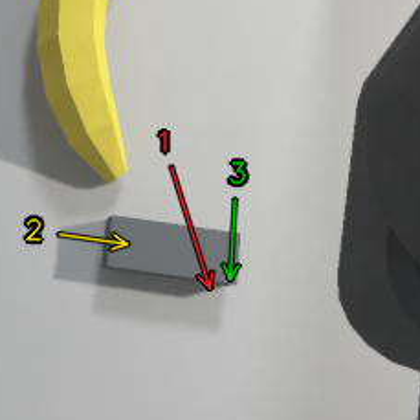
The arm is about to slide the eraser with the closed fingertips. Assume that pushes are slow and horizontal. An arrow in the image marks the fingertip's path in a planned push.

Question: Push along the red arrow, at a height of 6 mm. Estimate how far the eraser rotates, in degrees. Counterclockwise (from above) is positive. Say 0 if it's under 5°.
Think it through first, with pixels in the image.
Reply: The push goes from (171, 166) to (209, 288).
In the image, it goes mostly down.
The center of mass is at (169, 250).
The push's line passes right of the center of mass.
Pushing down, right of the center of mass, turns it clockwise.
Answer: -36
